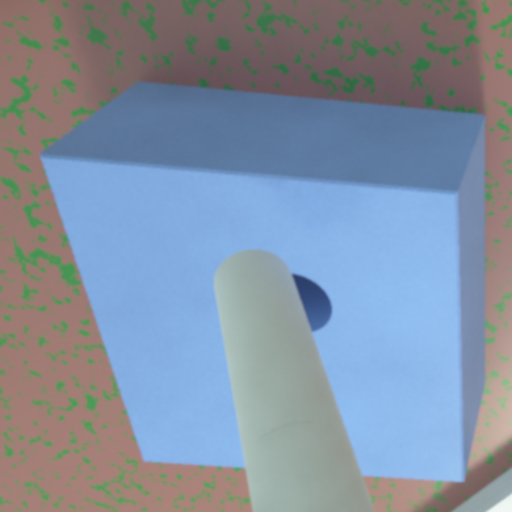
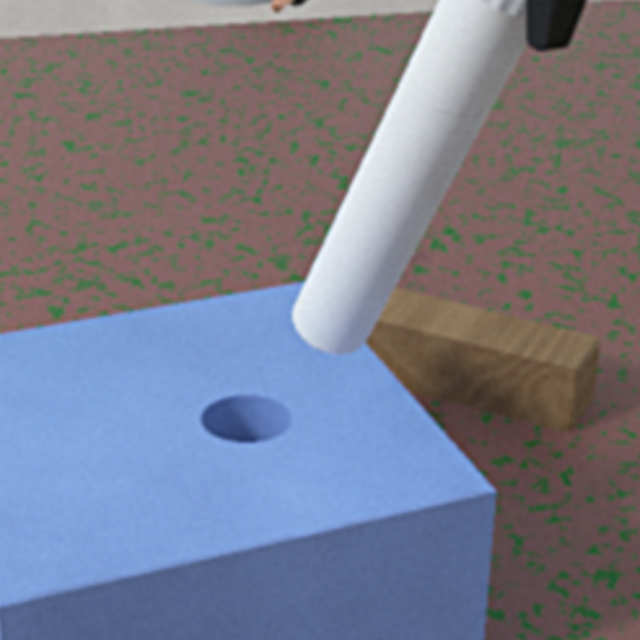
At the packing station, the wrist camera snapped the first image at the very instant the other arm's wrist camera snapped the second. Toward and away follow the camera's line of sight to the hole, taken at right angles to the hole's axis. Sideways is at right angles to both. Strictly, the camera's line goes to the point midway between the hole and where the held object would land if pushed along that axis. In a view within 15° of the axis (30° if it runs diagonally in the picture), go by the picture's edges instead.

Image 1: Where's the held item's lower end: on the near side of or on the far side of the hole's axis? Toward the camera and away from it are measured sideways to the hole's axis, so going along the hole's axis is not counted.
near side
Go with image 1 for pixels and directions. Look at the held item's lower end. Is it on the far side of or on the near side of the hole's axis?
near side
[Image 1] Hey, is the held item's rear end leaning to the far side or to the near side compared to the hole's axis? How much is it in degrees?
near side, 21°
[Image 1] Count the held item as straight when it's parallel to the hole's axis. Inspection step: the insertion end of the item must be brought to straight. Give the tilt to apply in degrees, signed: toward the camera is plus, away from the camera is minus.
21°
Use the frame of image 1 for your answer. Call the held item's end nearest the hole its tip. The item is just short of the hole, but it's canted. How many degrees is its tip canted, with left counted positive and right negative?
+18°
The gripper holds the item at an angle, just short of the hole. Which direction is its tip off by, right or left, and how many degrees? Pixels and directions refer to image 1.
Left, 18 degrees
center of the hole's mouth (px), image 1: (294, 303)
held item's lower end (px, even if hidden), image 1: (253, 280)
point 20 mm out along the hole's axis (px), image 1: (263, 359)
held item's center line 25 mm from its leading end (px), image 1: (268, 339)
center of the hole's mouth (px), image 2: (246, 418)
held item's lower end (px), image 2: (329, 325)
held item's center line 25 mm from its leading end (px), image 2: (374, 237)
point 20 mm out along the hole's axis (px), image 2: (245, 321)
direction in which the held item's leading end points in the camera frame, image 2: [-0.37, 0.51, 0.78]
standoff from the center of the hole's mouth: 15.4 mm
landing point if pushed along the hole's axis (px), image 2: (327, 398)
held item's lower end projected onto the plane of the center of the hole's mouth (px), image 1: (279, 240)
